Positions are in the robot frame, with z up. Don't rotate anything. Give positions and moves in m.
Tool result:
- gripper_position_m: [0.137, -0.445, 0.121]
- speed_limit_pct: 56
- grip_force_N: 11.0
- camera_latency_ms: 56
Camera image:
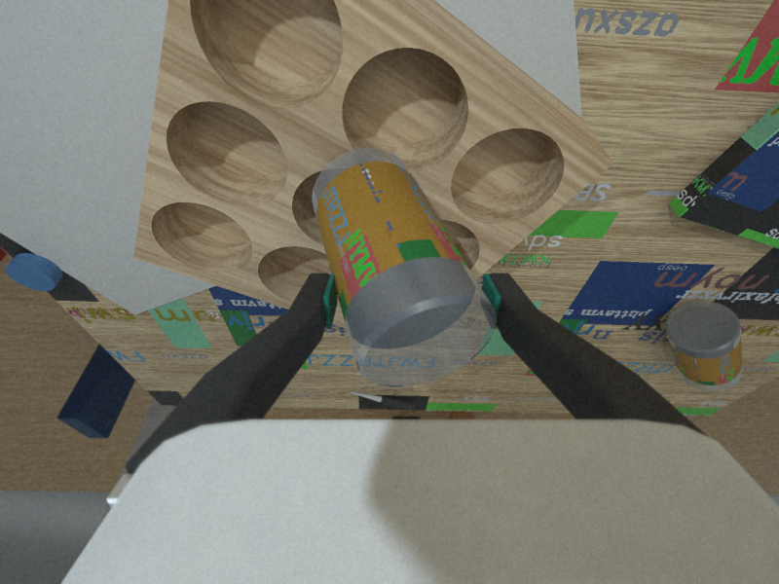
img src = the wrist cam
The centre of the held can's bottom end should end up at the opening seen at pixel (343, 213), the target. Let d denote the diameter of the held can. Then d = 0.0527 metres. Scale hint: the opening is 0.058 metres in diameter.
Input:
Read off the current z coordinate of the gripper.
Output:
0.121 m
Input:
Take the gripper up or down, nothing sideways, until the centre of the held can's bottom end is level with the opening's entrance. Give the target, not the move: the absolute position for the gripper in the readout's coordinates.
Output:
[0.137, -0.445, 0.112]
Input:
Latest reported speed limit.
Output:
56%
